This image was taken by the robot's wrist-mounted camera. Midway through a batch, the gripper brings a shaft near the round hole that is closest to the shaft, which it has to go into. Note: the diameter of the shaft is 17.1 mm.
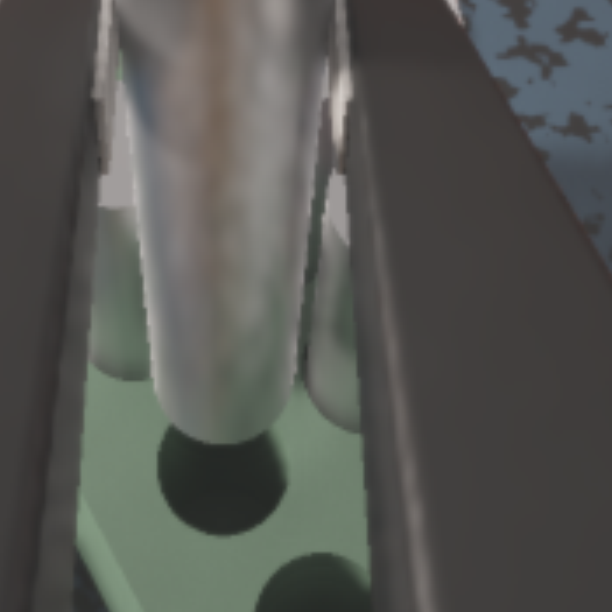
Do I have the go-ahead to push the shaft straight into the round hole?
Yes. It's lined up and straight, so slide it straight in.
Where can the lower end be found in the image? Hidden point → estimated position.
(223, 370)
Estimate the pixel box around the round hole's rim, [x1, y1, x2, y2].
[157, 395, 290, 536]
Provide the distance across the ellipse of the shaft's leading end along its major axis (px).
142 px
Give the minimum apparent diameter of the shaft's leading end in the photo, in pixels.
140 px
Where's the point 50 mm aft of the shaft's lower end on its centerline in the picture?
(223, 171)
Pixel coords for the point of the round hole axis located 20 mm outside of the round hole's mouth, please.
(223, 412)
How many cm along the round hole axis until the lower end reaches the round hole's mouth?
3.29 cm
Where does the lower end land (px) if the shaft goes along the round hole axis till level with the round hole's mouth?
(223, 460)
